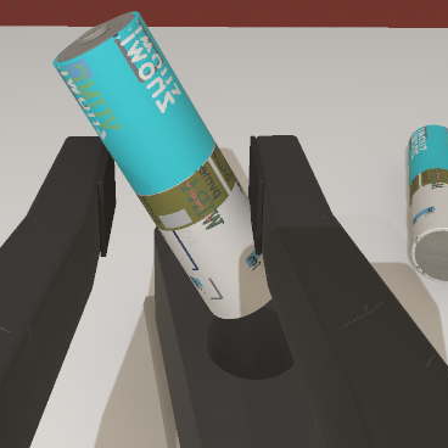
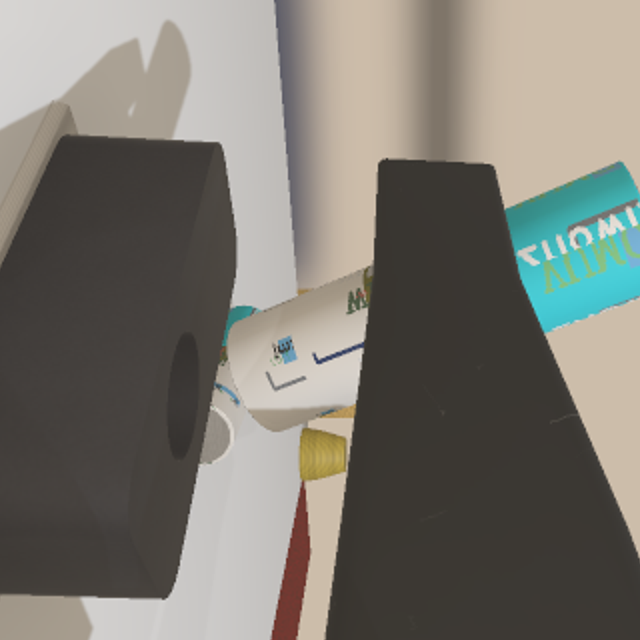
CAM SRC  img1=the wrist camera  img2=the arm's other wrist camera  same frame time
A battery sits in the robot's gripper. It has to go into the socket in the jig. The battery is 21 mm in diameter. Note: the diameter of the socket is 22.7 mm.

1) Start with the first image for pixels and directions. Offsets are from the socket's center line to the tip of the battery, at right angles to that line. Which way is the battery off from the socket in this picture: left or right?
left
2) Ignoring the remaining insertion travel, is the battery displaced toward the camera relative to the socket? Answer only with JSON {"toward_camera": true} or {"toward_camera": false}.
{"toward_camera": false}
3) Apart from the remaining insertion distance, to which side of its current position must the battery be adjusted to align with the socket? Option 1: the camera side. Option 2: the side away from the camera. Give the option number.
1
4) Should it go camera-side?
Yes.
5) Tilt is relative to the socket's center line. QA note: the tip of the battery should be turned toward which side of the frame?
Left
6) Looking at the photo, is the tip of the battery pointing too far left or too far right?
It's pointing too far right.
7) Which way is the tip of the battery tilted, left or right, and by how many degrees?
Right, 29 degrees
